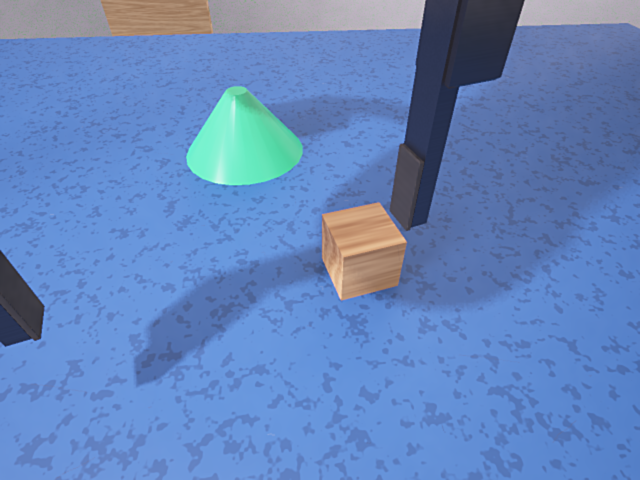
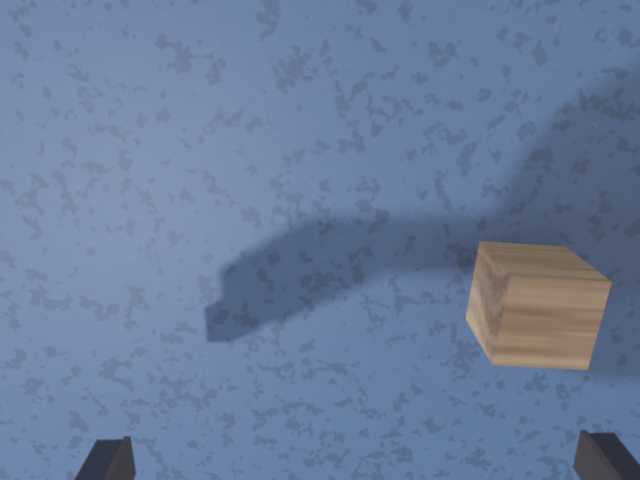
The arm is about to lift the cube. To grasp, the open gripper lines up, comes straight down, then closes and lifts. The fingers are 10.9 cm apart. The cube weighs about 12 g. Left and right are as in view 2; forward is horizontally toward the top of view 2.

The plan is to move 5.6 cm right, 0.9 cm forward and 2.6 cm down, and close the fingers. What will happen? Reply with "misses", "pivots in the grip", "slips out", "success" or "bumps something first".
success

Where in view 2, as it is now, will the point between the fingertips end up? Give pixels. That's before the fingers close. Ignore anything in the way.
[543, 362]

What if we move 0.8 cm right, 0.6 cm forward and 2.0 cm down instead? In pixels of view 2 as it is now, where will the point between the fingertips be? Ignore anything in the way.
[379, 382]

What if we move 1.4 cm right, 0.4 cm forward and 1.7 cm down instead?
[403, 395]

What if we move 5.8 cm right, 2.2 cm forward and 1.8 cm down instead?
[567, 335]
